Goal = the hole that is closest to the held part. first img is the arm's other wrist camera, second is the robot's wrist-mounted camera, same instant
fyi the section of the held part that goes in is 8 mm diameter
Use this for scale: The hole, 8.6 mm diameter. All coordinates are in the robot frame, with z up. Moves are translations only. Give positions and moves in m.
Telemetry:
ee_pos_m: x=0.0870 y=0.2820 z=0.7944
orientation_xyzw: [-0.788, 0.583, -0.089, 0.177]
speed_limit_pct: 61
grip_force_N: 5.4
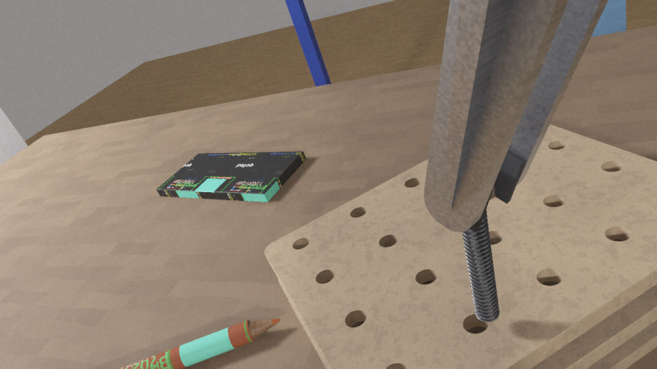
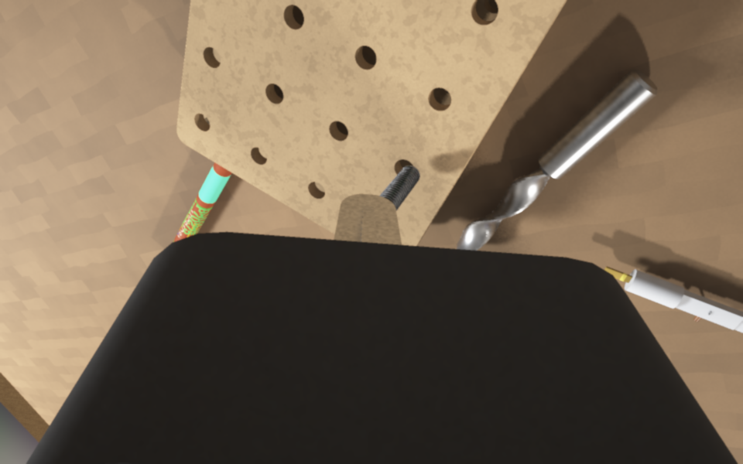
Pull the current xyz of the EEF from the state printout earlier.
x=0.0870 y=0.2820 z=0.7944
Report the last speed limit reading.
61%
